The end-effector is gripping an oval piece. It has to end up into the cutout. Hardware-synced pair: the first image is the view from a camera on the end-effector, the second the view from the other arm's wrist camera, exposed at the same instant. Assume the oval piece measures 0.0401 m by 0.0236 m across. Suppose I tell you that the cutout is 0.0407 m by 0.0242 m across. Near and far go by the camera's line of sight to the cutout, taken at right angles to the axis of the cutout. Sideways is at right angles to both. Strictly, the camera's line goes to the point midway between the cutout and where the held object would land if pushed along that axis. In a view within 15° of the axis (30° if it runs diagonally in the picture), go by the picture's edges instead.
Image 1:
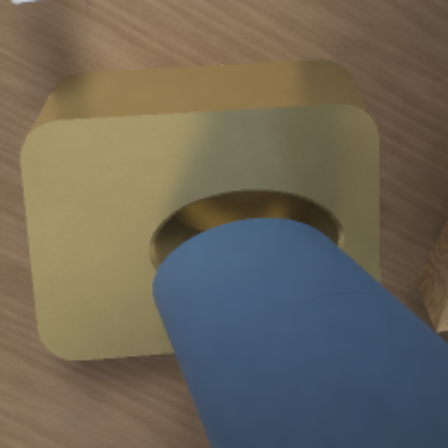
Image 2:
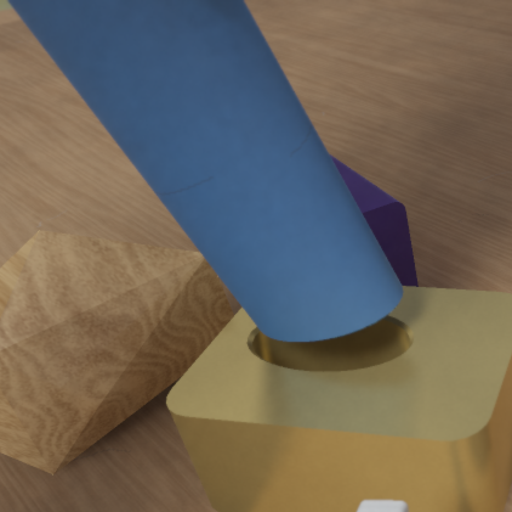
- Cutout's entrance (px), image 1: [247, 245]
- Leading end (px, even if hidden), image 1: [246, 272]
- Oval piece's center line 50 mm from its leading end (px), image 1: [325, 381]
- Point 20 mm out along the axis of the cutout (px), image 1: [252, 296]
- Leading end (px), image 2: [331, 309]
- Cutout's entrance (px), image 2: [330, 337]
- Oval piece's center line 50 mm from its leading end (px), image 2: [215, 133]
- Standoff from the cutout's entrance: 6.8 mm
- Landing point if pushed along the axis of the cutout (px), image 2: [336, 331]
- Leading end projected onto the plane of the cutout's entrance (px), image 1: [245, 256]
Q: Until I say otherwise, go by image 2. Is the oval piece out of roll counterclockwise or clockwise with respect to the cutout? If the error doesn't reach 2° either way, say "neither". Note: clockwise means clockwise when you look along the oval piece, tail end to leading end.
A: neither
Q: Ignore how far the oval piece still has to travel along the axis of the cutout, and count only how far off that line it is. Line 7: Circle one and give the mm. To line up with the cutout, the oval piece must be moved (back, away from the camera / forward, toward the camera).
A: Forward, toward the camera, 2.0 mm
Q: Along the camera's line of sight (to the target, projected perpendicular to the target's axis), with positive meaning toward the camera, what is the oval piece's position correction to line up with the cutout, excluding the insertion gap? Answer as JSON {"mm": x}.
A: {"mm": 2.0}
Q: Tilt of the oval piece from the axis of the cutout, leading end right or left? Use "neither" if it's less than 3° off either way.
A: Right
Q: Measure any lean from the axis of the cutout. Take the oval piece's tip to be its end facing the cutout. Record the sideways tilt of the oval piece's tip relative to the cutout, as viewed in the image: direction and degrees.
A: Right, 16°
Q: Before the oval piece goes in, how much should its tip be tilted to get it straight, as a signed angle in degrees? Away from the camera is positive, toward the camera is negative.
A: -3°
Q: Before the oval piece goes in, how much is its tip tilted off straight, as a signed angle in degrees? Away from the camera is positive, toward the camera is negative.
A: +3°
